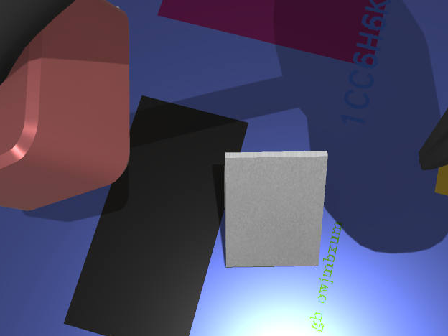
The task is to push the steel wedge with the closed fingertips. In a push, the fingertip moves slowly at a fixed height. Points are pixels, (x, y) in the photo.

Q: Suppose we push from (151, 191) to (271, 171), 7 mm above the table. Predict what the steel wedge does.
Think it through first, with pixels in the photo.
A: In the photo, it goes mostly right.
The center of mass is at (271, 201).
The push's line passes above the center of mass.
Pushing right, above the center of mass, turns it clockwise.
Answer: It slides, and turns clockwise by about 35° (seen from above).
